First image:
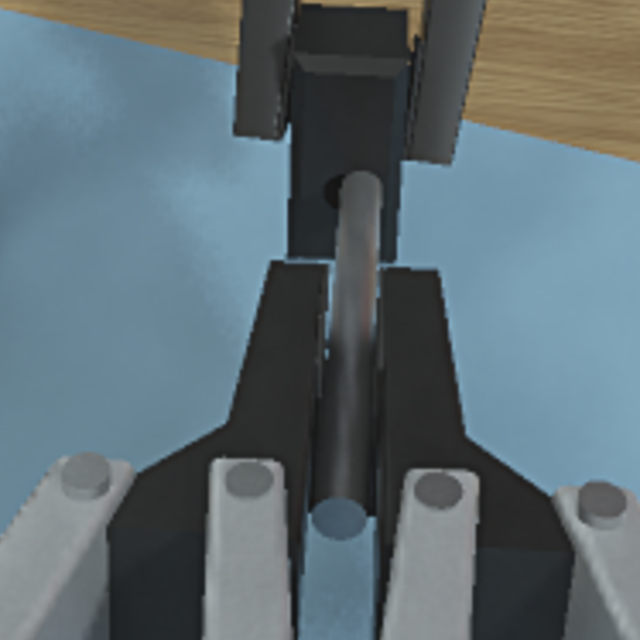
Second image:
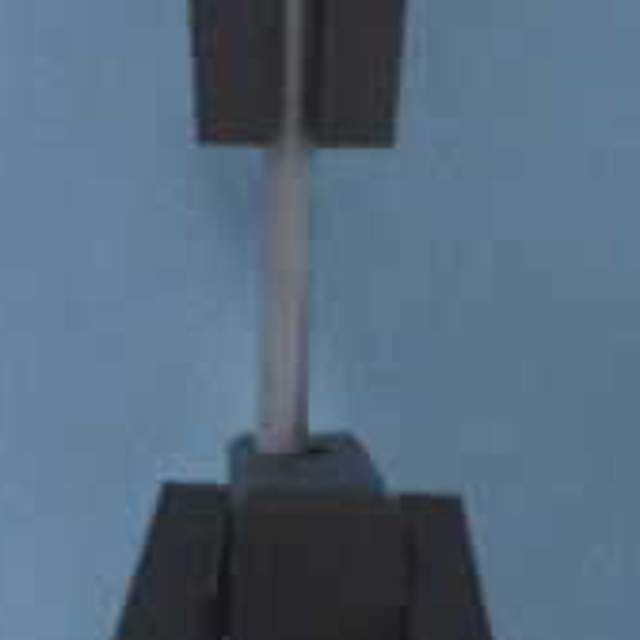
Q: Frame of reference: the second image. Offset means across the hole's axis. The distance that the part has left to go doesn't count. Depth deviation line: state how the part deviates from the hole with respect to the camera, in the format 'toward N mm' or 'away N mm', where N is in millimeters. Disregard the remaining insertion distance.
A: toward 2 mm
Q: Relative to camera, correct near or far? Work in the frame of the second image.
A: Far
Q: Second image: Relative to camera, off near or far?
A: Near
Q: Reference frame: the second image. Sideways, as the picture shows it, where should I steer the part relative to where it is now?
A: Further right
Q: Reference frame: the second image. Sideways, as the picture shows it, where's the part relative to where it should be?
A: Too far left
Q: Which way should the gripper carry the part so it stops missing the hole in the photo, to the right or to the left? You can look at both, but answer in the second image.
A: It should carry it to the right.
